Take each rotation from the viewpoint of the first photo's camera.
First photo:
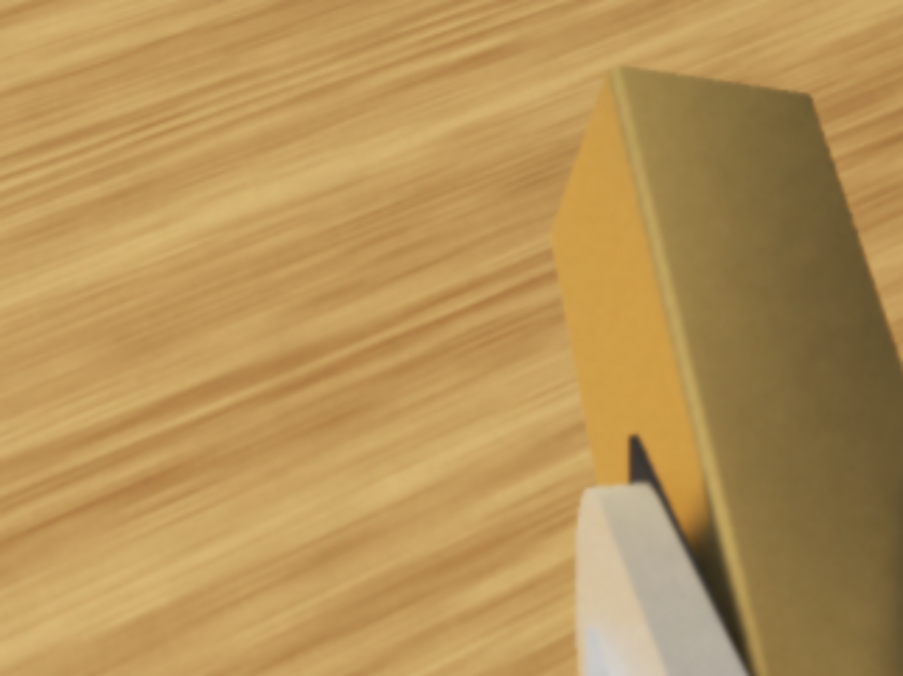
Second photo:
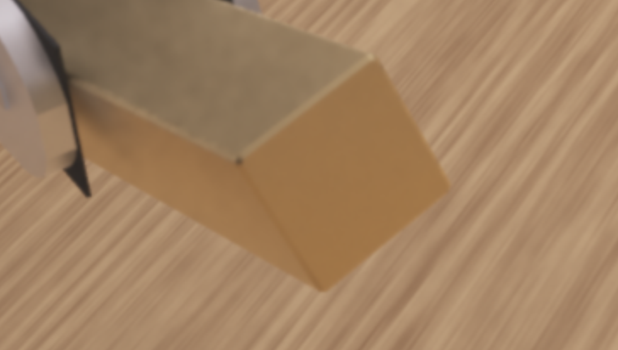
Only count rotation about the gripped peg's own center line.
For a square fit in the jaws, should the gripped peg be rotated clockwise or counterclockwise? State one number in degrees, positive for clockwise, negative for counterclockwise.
-14
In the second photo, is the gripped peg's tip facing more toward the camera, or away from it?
Toward
